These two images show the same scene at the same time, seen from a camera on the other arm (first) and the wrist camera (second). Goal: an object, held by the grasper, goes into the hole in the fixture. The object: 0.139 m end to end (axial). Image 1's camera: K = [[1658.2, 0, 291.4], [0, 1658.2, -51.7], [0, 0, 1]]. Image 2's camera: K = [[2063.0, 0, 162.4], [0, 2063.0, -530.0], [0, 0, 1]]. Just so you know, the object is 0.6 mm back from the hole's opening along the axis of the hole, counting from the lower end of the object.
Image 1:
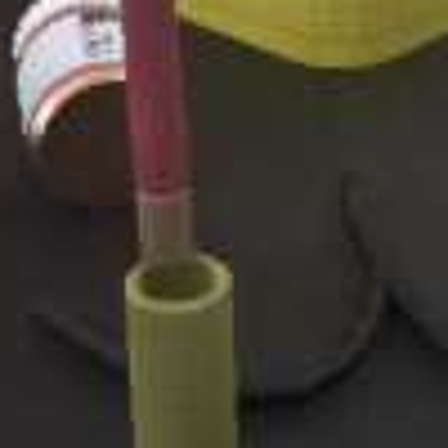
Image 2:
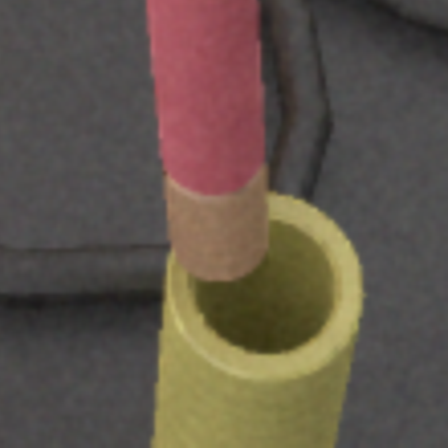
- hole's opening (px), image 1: (177, 279)
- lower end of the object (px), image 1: (168, 261)
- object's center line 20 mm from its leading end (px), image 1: (159, 151)
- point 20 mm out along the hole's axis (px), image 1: (172, 175)
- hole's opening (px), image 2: (264, 281)
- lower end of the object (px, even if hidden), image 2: (220, 243)
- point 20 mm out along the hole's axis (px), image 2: (281, 163)
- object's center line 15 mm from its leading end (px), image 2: (212, 142)
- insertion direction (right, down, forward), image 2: [-0.04, 0.75, 0.66]
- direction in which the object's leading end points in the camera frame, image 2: [0.06, 0.81, 0.59]
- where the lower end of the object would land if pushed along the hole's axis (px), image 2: (219, 246)
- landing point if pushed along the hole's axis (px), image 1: (168, 264)
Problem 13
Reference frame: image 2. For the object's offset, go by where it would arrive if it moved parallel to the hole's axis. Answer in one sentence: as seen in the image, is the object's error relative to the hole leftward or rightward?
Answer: Its error is leftward.
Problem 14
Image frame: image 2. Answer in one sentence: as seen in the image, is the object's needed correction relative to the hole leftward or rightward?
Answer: Its needed correction is rightward.
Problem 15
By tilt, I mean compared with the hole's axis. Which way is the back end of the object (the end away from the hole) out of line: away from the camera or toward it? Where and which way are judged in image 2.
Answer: Away from the camera
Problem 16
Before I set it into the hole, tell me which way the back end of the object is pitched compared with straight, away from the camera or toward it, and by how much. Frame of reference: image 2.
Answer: Away from the camera by 4°
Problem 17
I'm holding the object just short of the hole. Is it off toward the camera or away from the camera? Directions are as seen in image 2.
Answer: It's off away from the camera.
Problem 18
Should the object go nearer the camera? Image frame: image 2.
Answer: Yes
